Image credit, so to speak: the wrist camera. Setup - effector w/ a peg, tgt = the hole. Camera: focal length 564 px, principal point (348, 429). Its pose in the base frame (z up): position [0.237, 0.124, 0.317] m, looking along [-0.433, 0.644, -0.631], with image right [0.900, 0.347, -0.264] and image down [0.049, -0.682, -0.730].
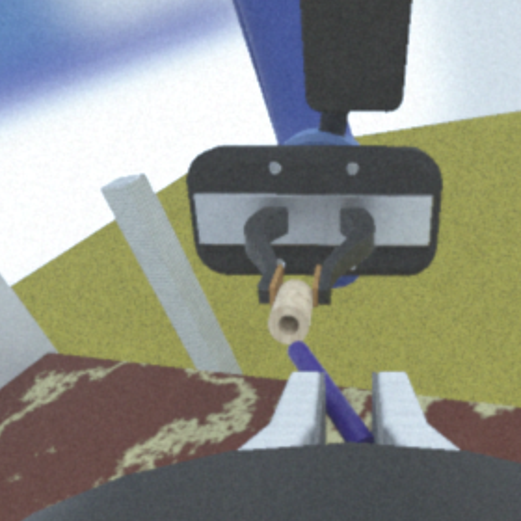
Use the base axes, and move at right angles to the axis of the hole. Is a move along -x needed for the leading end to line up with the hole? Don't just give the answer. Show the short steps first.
Move right ≈ -3.6 mm, along [0.82, 0.27, -0.50]
Move to the far side ≈ -2.6 mm, along [-0.40, -0.33, -0.85]
x: -3.6 × 0.82 + -2.6 × -0.4 = -1.9 mm
Final answer: yes
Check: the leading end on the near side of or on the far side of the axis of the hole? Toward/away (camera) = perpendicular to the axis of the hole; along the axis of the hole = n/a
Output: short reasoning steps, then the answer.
Leading end at (297, 350), hole at (288, 325)
Gap along the axis ≈ 8.5 mm
Pushed straight in, it lands at (300, 337)
Its miss has a component of 9.5 px to the far side
Scale that way ≈ 3.63 px/mm
Offset = 9.5 / 3.63 = 2.6 mm
Final answer: far side
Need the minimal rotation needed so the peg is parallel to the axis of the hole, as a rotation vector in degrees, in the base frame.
[-5, -5, -19]
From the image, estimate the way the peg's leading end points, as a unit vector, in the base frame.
[-0.68, 0.74, -0.05]
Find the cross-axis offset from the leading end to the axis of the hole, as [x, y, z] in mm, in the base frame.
[-1.9, -0.1, 4.0]
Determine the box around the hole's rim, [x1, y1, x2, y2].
[278, 315, 299, 334]
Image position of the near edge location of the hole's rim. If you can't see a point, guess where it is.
(290, 315)
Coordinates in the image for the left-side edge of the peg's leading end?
(287, 349)
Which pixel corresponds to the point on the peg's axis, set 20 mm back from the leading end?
(322, 385)
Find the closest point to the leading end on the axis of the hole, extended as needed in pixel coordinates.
(285, 337)
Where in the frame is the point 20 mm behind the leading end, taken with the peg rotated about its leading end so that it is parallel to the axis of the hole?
(290, 386)
